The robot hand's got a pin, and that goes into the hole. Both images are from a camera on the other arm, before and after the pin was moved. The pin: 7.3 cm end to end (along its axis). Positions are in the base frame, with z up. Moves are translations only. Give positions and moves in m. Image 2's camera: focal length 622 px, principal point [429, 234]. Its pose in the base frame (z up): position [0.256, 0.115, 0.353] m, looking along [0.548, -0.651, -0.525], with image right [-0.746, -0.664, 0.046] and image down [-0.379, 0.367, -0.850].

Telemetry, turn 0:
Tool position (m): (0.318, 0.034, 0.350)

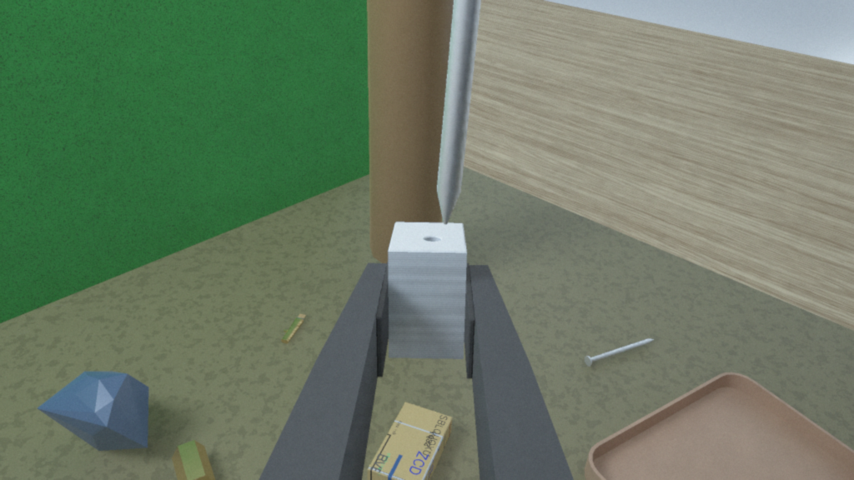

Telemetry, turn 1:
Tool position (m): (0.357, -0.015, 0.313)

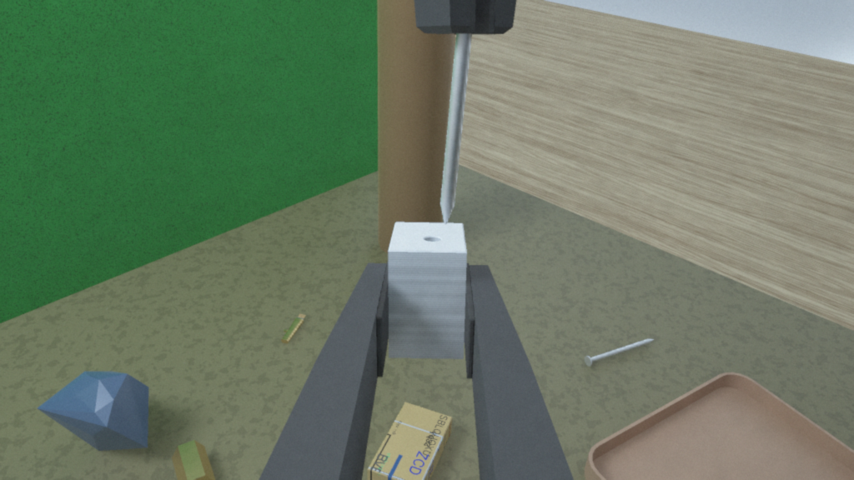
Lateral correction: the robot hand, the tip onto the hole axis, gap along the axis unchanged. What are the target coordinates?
(0.360, -0.013, 0.313)
